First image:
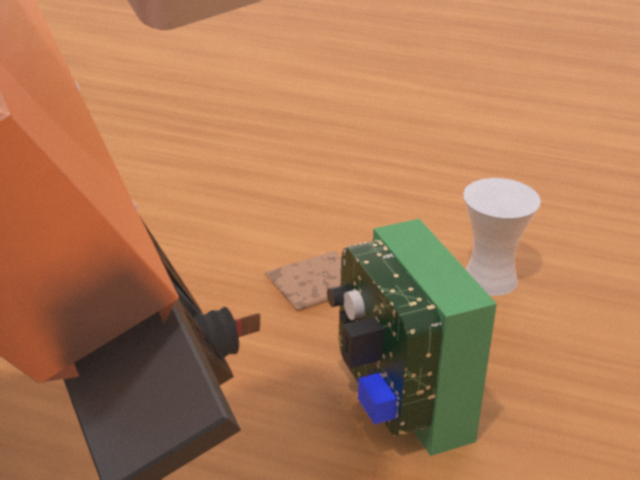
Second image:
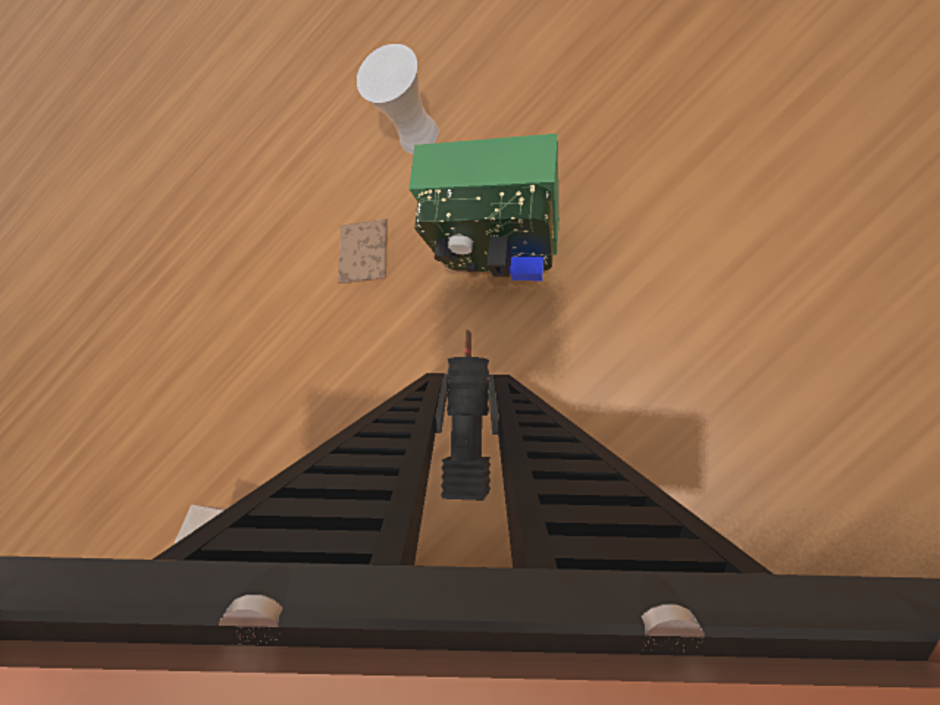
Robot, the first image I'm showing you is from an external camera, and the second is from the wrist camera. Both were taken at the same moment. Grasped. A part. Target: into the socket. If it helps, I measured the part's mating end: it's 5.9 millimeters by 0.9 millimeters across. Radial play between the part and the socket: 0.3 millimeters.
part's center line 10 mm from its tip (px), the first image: (222, 332)
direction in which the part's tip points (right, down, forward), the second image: [0.01, -0.98, 0.17]
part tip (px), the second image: (468, 331)
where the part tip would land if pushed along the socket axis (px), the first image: (340, 302)
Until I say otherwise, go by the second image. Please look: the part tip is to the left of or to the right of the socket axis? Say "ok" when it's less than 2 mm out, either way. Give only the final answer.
left
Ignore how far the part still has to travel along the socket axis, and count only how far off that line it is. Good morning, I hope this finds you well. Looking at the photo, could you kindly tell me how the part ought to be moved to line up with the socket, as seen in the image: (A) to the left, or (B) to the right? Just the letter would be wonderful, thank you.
B
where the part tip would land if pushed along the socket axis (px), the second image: (476, 257)
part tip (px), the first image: (259, 321)
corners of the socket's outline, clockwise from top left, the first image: (345, 335), (348, 338), (347, 358), (344, 354)
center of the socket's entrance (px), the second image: (498, 271)
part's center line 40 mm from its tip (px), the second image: (466, 482)
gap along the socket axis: 21.7 mm
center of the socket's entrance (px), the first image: (346, 346)
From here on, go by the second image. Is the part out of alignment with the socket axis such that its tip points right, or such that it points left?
left
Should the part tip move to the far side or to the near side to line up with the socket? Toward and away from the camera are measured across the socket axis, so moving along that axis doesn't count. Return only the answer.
far side
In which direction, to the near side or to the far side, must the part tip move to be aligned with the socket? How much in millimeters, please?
far side, 9.5 mm
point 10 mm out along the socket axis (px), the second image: (496, 302)
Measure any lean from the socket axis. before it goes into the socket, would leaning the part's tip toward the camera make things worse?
no
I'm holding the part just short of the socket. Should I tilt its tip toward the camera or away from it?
Toward the camera.
